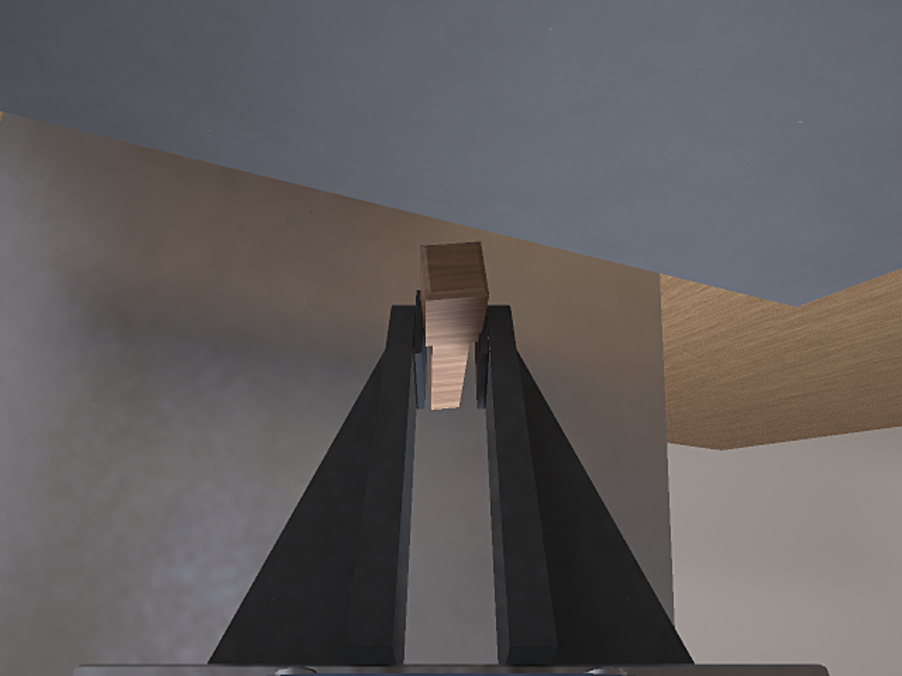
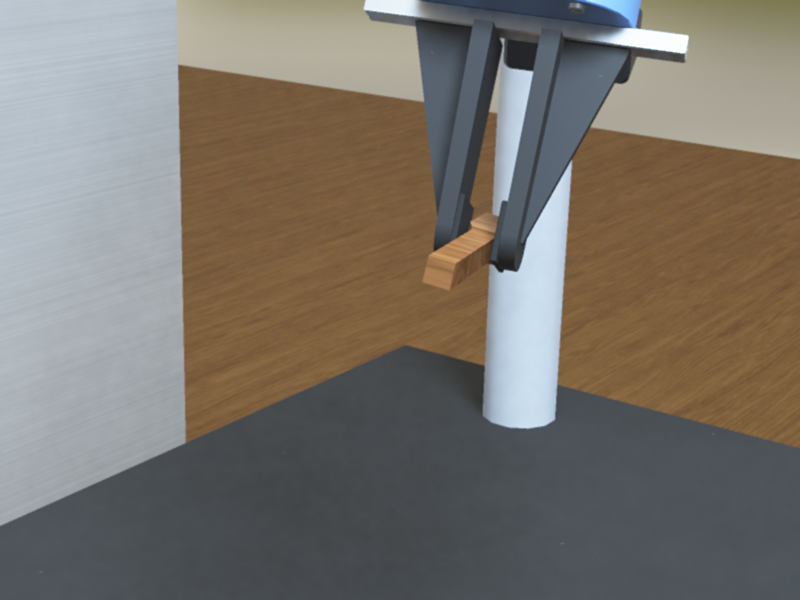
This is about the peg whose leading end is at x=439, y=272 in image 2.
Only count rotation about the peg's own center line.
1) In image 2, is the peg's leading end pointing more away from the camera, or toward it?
toward

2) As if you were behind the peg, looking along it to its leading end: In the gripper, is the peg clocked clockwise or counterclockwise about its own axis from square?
counterclockwise

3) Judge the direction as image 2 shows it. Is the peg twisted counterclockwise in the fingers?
no

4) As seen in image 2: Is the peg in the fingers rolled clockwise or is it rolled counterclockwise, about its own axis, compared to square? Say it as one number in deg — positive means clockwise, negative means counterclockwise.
6

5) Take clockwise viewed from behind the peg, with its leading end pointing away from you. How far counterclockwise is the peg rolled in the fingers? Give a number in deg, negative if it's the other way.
6
